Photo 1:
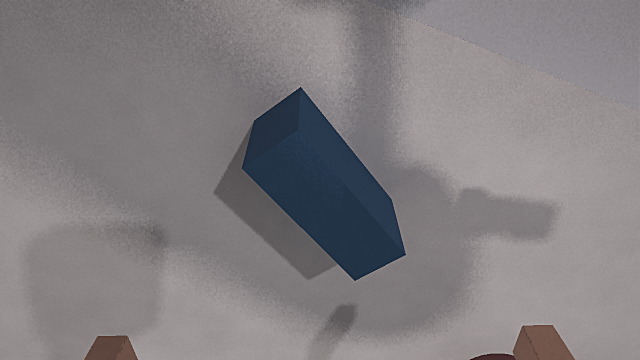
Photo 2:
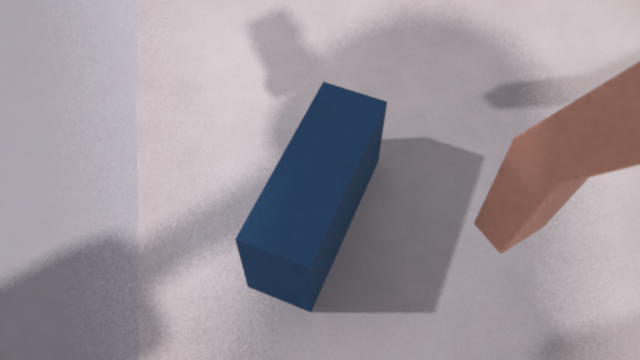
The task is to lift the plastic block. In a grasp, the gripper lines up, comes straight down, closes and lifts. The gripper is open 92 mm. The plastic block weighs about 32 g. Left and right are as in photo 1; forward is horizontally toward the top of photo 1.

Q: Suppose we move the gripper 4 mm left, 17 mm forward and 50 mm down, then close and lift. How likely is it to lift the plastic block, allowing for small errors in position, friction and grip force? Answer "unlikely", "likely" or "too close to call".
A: likely
